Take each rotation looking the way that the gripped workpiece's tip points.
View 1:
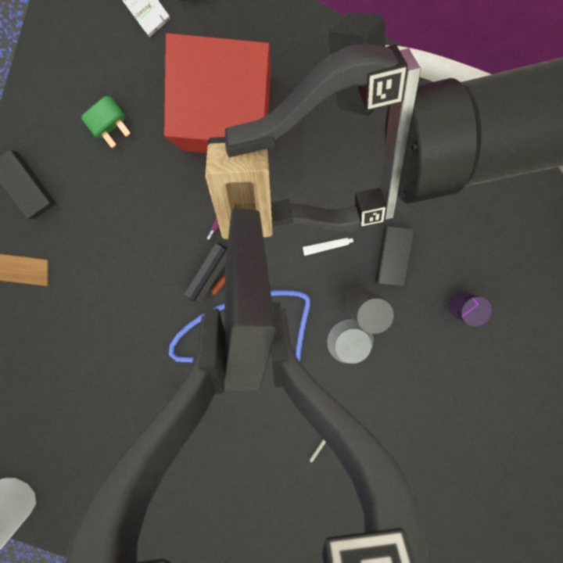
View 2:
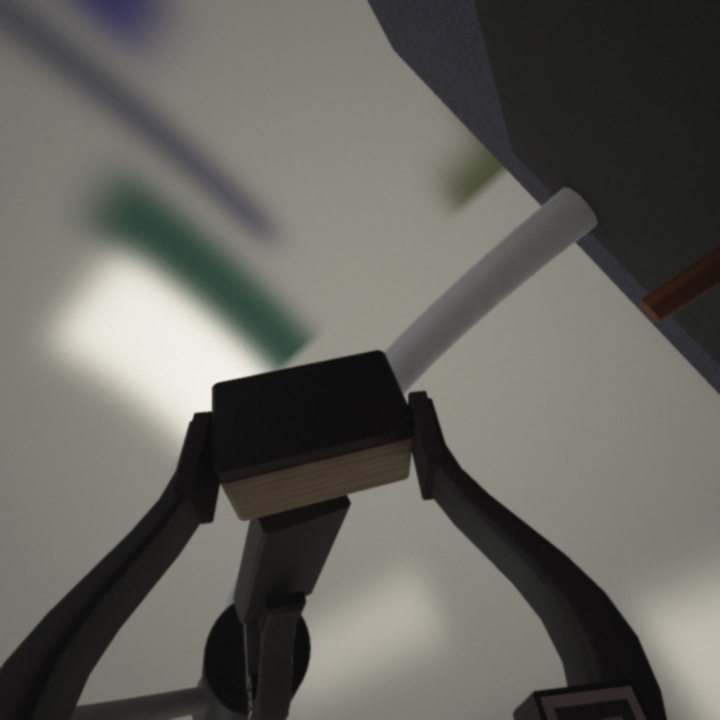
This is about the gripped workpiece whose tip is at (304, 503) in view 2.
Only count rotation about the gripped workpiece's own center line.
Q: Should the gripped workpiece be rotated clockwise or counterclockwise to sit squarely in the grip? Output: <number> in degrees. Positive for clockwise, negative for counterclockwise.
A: -14
